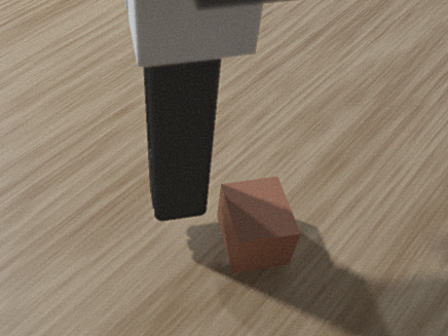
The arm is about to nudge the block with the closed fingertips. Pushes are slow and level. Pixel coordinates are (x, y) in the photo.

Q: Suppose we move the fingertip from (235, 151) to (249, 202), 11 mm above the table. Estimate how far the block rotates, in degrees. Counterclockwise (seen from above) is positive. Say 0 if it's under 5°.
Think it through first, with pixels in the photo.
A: In the photo, it goes mostly down.
The center of mass is at (255, 224).
The push's line passes through the center of mass.
Pushing down, through the center of mass, slides it with almost no turn.
Answer: 0
